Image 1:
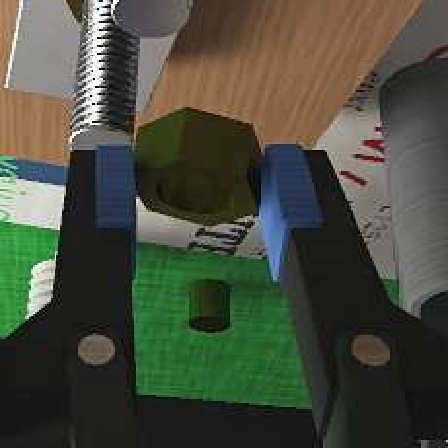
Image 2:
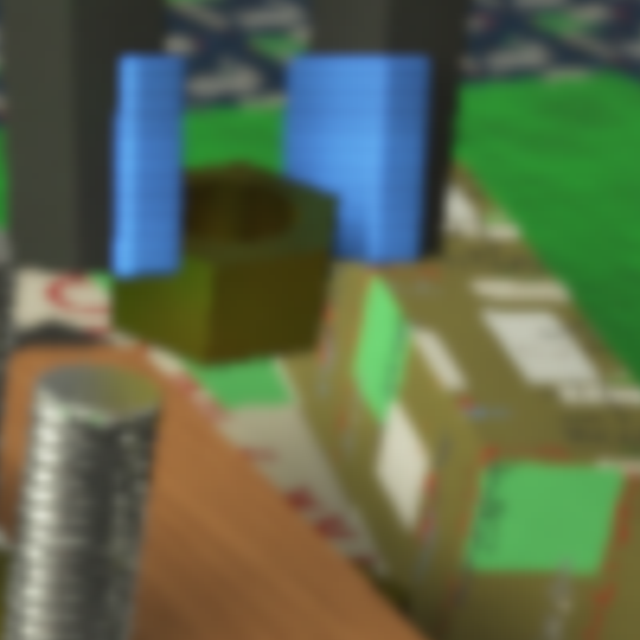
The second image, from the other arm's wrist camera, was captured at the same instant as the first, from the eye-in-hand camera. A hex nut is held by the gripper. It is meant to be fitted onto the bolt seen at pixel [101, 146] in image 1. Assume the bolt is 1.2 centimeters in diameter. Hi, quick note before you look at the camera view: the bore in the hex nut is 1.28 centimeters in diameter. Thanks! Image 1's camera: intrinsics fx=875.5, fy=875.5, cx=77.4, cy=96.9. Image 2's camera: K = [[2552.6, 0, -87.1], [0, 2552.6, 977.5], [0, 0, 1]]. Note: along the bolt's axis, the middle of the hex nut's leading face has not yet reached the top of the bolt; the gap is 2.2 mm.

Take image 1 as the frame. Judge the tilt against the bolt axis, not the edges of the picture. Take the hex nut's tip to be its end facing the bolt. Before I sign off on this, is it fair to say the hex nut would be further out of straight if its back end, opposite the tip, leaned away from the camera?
Yes

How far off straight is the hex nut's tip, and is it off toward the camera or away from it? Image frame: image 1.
3°, toward the camera

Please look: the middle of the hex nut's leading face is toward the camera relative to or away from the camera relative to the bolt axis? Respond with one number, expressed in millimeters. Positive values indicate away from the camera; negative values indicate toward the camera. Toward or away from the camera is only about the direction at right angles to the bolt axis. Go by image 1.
-6.0

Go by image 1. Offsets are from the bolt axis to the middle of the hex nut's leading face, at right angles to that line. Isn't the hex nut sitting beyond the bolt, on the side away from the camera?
No

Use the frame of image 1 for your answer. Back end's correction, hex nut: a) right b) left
a

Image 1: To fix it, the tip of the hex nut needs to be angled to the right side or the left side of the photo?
It needs to be angled to the left side.
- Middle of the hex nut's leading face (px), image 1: x=202, y=142
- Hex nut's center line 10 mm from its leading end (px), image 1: x=194, y=194
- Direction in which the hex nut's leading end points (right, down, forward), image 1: [0.20, -0.82, 0.54]
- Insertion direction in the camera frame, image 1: [0.08, -0.80, 0.59]
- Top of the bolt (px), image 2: x=99, y=387
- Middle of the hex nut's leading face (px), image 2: x=219, y=314
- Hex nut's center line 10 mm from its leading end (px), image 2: x=228, y=212
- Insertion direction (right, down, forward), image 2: [-0.08, 0.81, 0.59]
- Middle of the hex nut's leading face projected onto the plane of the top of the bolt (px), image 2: x=216, y=337
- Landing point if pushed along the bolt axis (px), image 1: x=202, y=131

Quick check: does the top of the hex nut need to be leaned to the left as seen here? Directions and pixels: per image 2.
No.

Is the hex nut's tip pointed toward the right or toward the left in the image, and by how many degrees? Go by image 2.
Toward the right, 4°
